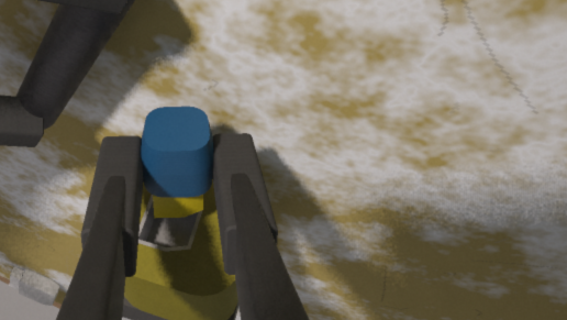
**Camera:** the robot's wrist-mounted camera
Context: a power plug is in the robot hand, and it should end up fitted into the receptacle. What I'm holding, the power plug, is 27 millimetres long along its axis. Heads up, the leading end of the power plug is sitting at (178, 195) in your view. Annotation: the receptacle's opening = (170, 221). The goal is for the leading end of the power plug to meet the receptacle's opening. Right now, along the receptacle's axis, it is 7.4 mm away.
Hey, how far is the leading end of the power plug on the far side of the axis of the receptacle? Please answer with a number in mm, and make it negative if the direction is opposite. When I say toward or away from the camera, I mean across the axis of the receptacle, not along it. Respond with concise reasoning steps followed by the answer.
Leading end at (178, 195), receptacle at (170, 221)
Gap along the axis ≈ 7.4 mm
Pushed straight in, it lands at (179, 207)
Its miss has a component of 12.8 px to the far side
Scale that way ≈ 3.24 px/mm
Offset = 12.8 / 3.24 = 4.0 mm
So: 4.0
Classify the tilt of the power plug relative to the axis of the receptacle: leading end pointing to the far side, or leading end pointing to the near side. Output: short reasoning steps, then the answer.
Leading end at (178, 195)
20 mm back along its center line: (177, 147)
If it were straight, that would be at (175, 157)
The difference has a component of 10.1 px to the far side
At about 3.37 px/mm, that's 10.1 / 3.37 = 3.0 mm
Its tail end leans asin(3.0 / 20) = 9° that way, so its leading end points to the near side
So: near side
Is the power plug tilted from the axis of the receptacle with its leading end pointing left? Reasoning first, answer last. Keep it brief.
Leading end at (178, 195)
20 mm back along its center line: (177, 147)
If it were straight, that would be at (175, 157)
The difference has a component of 3.2 px right
At about 3.91 px/mm, that's 3.2 / 3.91 = 0.8 mm
Its tail end leans asin(0.8 / 20) = 2° that way, so its leading end points left
So: yes
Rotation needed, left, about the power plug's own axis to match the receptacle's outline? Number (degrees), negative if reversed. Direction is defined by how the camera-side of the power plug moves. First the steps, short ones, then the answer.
Across its leading end, its midline runs from (154, 195) to (202, 194)
Matched to the receptacle, that would run from (156, 189) to (201, 201)
So it's rolled about 19° right
So: 19
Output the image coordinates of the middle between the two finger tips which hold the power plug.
(177, 154)
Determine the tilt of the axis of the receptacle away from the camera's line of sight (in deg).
25°
